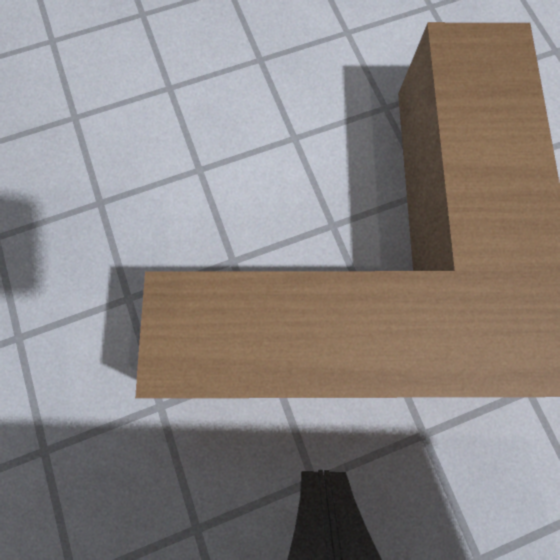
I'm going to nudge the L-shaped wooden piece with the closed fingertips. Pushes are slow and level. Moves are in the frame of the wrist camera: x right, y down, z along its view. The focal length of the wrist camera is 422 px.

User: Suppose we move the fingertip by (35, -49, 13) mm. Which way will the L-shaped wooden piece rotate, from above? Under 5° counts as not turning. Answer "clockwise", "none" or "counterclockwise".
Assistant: counterclockwise
